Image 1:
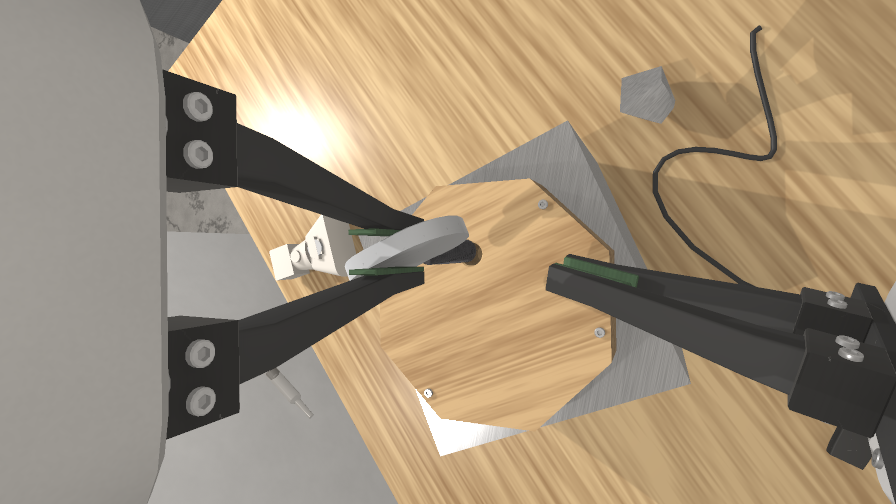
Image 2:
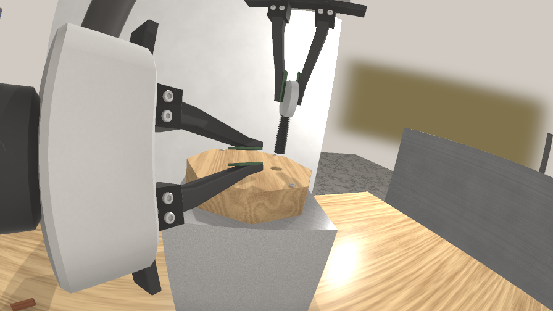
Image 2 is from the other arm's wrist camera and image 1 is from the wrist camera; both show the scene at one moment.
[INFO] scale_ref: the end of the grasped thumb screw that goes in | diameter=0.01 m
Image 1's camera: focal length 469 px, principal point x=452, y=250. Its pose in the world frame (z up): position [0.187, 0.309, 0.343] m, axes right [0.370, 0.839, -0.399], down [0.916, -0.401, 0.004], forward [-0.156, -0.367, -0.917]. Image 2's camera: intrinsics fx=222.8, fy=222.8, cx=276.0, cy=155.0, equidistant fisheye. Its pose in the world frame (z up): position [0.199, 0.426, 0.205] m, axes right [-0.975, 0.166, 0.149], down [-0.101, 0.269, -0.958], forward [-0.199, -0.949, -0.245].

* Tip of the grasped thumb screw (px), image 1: x=466, y=250
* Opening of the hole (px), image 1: x=470, y=254
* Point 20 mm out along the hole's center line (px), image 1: x=453, y=254
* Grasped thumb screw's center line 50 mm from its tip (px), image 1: x=402, y=251
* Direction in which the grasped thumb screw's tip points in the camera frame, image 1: [0.44, 0.00, 0.90]
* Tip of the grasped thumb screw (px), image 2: x=279, y=152
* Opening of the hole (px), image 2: x=276, y=168
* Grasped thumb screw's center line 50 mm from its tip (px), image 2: x=288, y=95
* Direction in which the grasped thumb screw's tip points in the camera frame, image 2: [-0.16, 0.97, 0.20]
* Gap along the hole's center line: 15.8 mm
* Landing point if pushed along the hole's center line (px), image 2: x=276, y=169
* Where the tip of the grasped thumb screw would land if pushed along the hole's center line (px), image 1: x=479, y=250
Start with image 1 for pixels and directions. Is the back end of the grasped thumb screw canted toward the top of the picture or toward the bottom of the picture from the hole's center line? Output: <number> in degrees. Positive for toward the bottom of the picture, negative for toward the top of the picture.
0
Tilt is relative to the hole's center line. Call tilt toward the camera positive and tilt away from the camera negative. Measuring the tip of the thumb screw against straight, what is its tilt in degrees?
+3°
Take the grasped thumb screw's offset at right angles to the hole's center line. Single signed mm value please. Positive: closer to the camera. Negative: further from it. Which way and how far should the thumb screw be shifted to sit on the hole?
-4.1
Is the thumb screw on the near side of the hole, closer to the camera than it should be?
Yes
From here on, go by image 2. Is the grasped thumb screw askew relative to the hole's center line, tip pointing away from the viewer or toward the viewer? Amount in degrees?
Toward, 2°
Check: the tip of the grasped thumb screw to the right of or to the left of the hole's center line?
Right
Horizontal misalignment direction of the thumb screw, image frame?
right
